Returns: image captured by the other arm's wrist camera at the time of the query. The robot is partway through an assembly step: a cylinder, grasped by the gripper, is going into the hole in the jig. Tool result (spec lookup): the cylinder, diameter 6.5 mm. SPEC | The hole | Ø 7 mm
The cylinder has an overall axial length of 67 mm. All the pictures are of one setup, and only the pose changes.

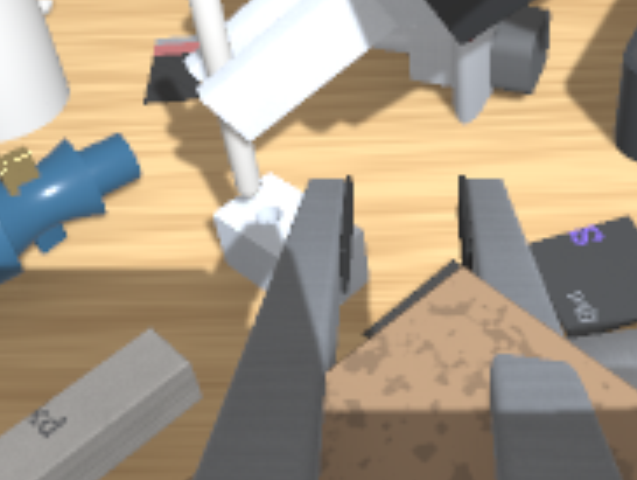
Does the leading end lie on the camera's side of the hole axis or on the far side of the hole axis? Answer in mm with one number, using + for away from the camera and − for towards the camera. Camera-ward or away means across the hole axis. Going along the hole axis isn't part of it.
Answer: -2

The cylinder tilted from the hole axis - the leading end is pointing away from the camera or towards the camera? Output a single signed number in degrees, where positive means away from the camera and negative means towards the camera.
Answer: 0
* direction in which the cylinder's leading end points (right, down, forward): [0.06, 0.71, 0.71]

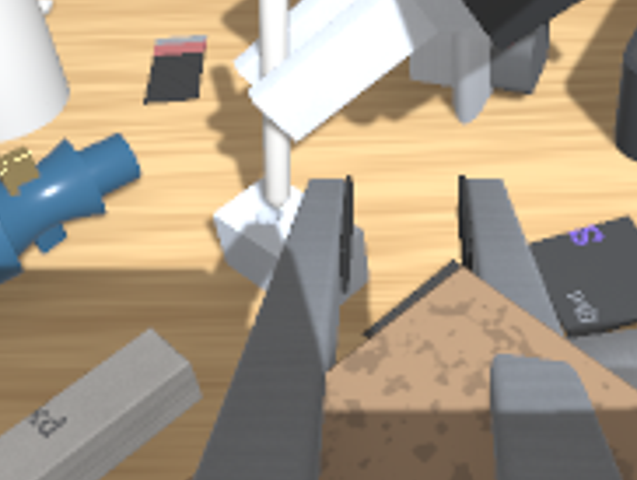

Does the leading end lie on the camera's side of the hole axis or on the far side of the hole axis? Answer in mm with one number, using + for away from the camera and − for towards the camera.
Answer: 0

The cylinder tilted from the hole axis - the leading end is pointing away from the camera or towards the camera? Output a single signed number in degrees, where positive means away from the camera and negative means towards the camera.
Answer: -7
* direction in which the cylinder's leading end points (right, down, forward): [-0.06, 0.81, 0.58]

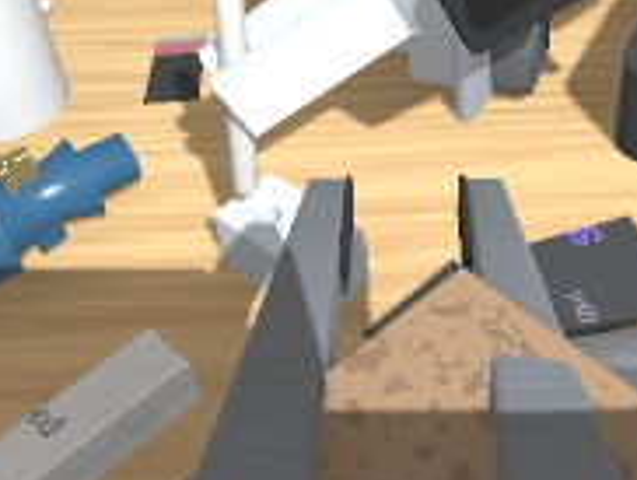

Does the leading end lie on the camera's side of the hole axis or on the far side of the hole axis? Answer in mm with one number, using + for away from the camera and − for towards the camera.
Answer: 0

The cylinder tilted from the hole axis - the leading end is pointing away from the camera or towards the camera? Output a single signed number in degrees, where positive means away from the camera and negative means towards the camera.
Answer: -2
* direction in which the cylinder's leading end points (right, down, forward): [-0.04, 0.75, 0.66]

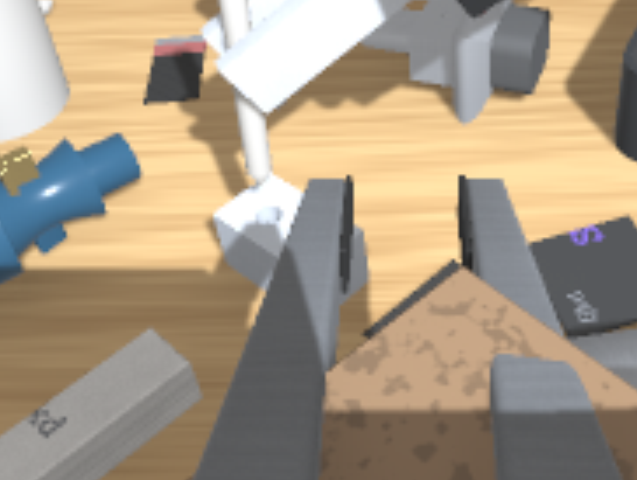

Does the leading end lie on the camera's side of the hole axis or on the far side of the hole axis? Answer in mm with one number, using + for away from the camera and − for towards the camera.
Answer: 1

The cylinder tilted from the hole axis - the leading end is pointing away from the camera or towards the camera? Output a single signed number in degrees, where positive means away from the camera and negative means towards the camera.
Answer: -10
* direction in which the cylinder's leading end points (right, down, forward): [0.04, 0.83, 0.56]

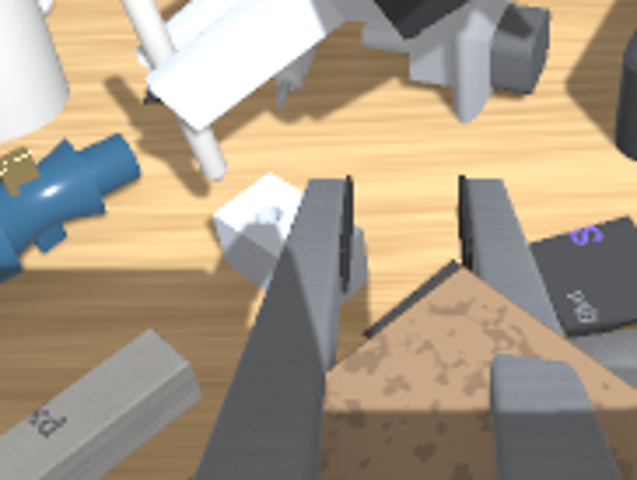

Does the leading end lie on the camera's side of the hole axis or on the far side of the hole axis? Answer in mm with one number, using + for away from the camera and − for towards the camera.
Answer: 6

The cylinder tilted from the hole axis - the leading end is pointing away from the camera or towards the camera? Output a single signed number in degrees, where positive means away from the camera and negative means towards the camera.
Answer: 1
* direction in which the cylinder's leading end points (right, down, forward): [0.17, 0.66, 0.73]

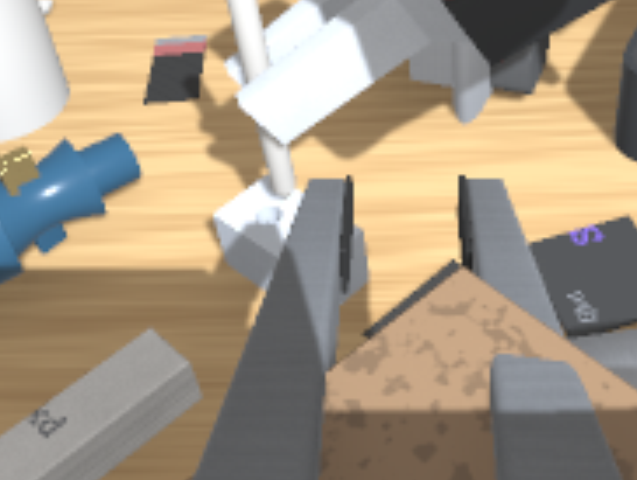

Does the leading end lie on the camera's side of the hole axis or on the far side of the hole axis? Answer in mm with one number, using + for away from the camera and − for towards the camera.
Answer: 3

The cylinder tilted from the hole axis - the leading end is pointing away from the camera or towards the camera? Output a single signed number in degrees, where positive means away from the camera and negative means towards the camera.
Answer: -1
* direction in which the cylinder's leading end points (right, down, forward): [0.07, 0.71, 0.70]

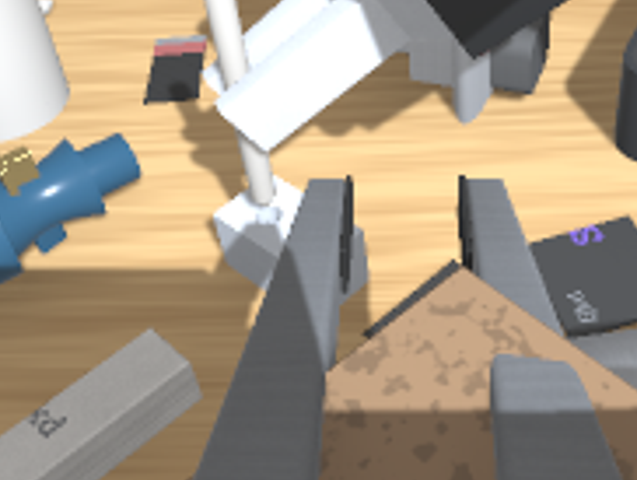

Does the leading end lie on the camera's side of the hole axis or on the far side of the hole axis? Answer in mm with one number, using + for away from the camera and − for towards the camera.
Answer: 0

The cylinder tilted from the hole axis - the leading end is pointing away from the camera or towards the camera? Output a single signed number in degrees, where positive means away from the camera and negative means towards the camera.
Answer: 0
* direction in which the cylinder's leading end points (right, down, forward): [0.06, 0.71, 0.71]

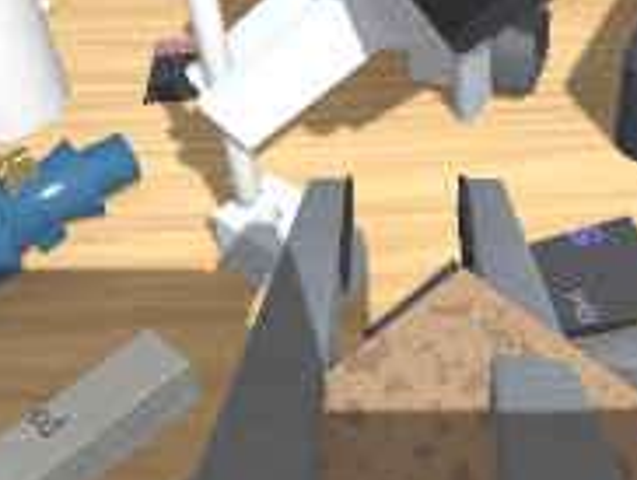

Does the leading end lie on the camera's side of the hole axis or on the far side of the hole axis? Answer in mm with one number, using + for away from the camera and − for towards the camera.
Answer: 0

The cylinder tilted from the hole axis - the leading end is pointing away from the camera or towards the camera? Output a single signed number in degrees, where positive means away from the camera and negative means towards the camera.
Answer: 0
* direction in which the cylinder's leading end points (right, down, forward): [0.06, 0.71, 0.71]
